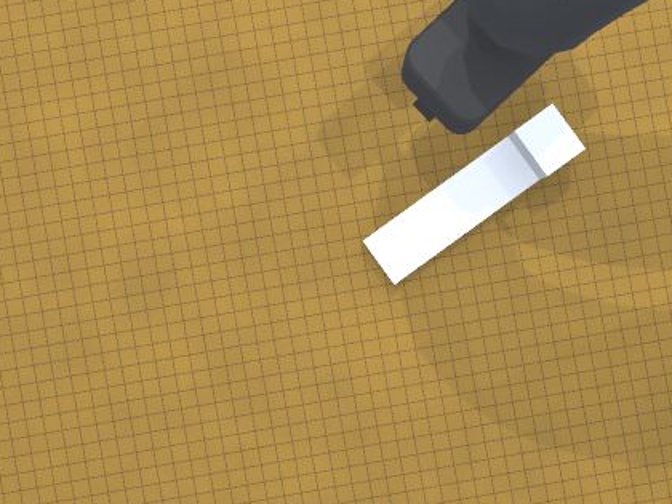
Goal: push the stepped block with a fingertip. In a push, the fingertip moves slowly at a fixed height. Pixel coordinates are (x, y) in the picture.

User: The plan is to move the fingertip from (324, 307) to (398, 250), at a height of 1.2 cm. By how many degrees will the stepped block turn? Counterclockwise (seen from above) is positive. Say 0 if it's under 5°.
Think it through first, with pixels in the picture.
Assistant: In the picture, it goes mostly right.
The center of mass is at (488, 183).
The push's line passes through the center of mass.
Pushing right, through the center of mass, slides it with almost no turn.
Answer: 0
